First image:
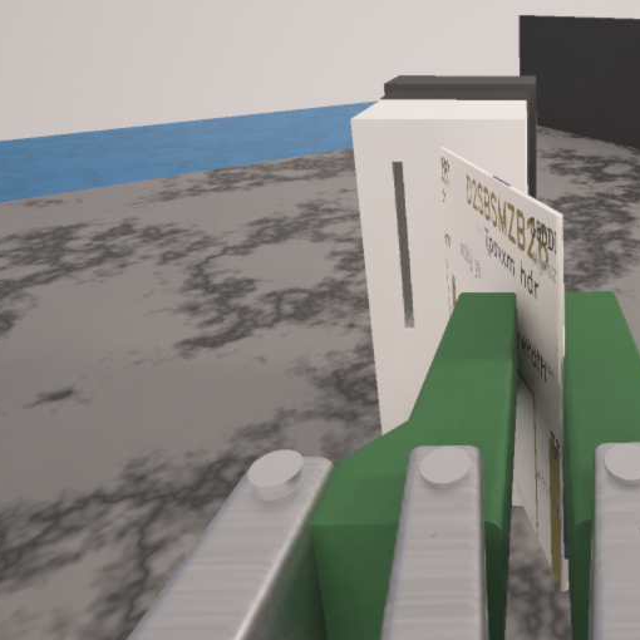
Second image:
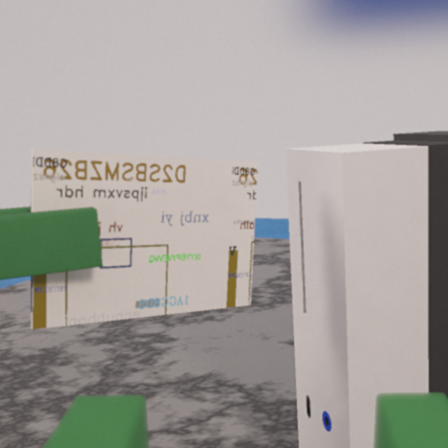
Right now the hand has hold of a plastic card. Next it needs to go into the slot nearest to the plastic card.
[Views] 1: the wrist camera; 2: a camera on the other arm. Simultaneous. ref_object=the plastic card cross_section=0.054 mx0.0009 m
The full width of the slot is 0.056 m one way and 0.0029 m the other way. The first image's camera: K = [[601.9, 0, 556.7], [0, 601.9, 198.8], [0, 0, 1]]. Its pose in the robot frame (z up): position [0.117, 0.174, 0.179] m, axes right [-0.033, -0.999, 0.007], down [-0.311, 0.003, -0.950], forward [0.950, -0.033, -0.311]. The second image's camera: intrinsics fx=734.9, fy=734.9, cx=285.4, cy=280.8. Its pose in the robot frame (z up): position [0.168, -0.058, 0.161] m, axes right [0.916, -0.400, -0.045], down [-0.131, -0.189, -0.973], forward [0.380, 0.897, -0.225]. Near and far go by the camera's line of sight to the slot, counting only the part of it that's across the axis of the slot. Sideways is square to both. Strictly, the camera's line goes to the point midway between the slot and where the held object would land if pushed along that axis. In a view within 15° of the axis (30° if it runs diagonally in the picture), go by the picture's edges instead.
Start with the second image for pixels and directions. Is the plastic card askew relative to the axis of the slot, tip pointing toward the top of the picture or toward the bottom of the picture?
down
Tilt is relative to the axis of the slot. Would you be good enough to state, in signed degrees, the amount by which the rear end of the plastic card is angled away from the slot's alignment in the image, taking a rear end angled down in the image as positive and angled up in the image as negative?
-3°
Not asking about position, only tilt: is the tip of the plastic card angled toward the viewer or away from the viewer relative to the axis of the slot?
away
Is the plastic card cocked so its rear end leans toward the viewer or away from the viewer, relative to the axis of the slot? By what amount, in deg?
toward, 19 degrees
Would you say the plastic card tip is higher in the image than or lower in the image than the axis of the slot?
higher
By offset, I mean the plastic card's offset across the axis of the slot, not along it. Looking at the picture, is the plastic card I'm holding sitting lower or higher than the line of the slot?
higher
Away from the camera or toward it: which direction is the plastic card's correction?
Away from the camera.
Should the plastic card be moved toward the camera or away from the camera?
away from the camera
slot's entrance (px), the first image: x=403, y=249
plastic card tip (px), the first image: x=447, y=249
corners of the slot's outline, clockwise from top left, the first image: x=392, y=162, x=402, y=162, x=414, y=328, x=405, y=328
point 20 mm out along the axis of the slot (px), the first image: x=388, y=277
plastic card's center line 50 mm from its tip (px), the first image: x=494, y=317
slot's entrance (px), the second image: x=302, y=249
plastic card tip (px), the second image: x=253, y=234
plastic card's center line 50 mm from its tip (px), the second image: x=137, y=237
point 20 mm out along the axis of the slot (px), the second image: x=257, y=254
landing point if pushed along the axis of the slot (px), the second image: x=320, y=226
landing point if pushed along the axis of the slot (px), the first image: x=460, y=214
